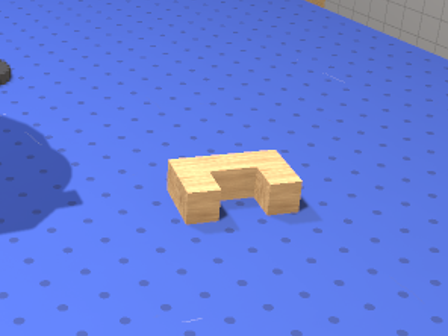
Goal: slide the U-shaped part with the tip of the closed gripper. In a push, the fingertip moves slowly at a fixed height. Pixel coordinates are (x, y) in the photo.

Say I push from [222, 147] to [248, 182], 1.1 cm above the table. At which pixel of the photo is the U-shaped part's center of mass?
[230, 183]

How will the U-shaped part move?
It slides, and turns clockwise by about 20° (seen from above).
